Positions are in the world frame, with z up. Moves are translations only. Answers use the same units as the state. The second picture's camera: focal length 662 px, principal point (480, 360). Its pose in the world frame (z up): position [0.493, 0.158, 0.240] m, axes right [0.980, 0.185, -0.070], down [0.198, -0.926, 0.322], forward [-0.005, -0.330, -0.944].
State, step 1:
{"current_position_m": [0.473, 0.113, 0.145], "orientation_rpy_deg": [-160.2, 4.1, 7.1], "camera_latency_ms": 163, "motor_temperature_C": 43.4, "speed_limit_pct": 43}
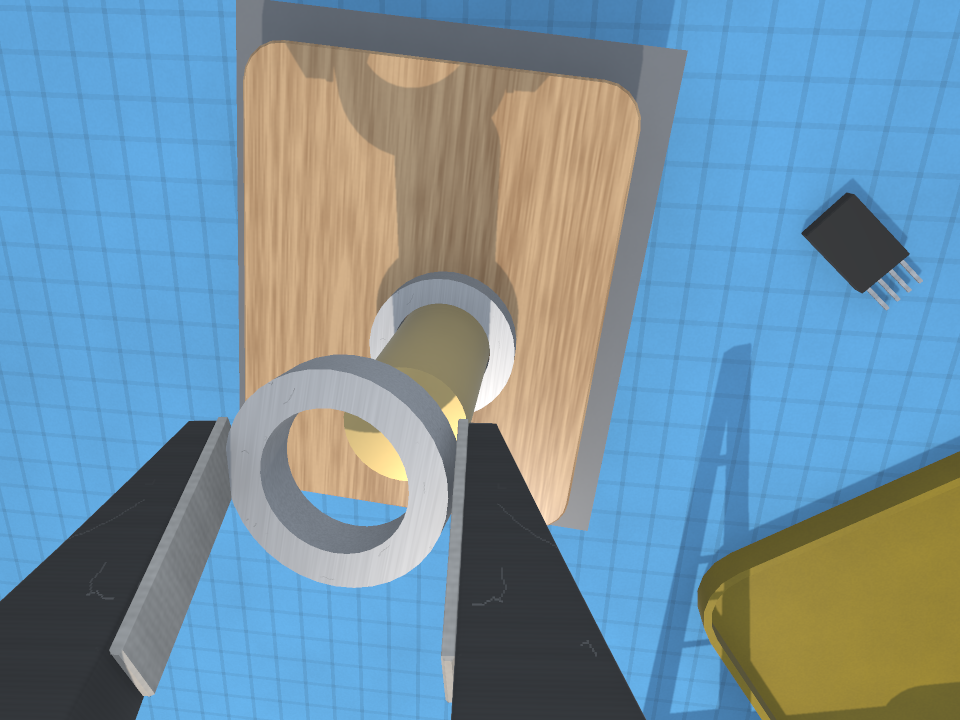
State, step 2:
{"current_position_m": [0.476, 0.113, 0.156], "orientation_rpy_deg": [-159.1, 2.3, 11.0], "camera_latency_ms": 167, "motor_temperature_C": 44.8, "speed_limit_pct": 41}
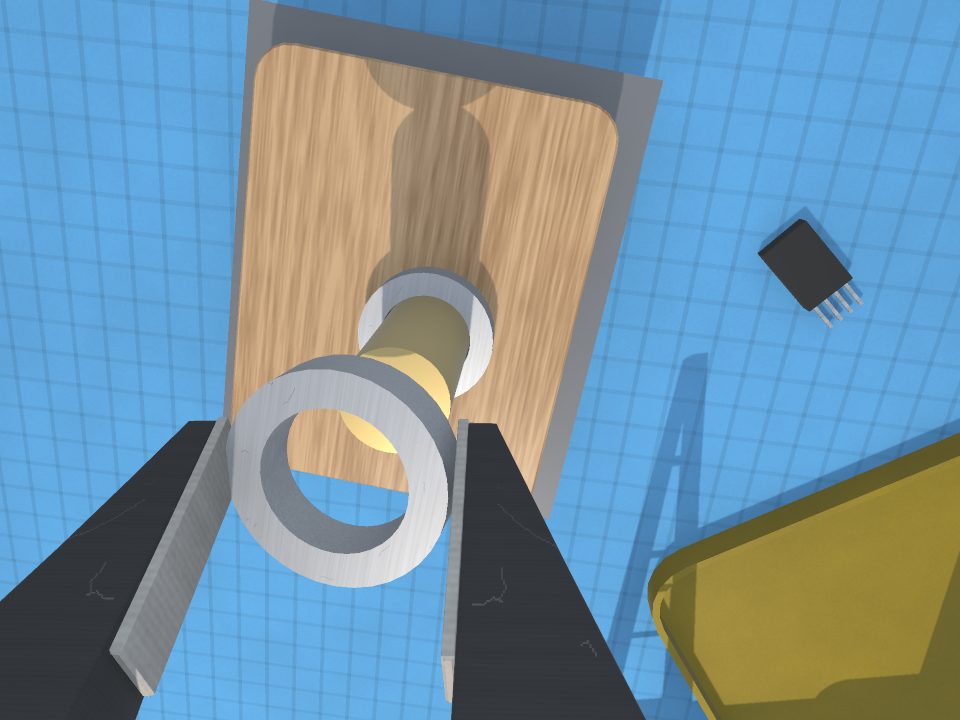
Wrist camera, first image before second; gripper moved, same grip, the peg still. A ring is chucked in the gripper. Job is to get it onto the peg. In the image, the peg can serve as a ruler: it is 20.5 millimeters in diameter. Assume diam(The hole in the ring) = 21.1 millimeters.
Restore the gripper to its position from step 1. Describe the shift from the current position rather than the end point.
[-0.003, 0.000, -0.011]
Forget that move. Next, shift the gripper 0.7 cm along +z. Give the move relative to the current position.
[0.000, 0.000, 0.007]
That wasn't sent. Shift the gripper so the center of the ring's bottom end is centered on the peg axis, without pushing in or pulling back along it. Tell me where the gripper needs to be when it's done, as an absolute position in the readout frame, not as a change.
[0.477, 0.112, 0.156]
